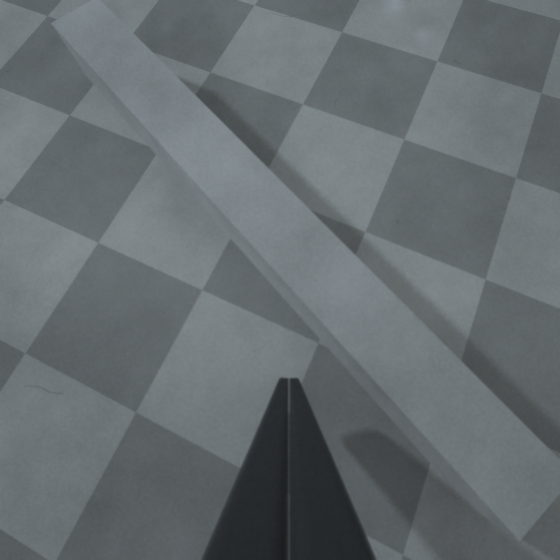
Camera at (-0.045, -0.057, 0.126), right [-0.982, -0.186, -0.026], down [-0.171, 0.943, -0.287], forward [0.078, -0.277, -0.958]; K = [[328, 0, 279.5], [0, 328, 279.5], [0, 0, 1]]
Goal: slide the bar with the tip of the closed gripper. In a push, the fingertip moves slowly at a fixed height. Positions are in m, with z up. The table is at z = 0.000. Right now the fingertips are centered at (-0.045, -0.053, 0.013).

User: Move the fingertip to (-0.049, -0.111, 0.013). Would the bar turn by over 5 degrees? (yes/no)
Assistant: yes
